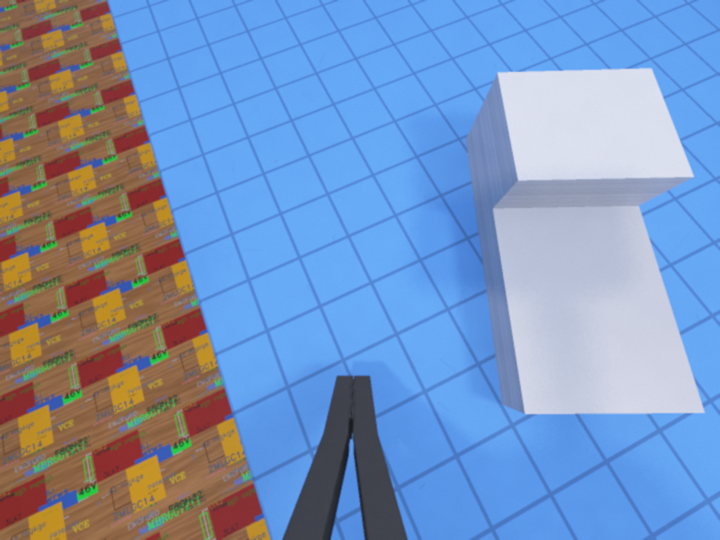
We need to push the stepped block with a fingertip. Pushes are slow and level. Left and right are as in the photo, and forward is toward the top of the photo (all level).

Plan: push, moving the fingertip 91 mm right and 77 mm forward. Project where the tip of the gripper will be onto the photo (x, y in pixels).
(560, 199)

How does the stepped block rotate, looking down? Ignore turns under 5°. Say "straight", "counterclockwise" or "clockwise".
straight
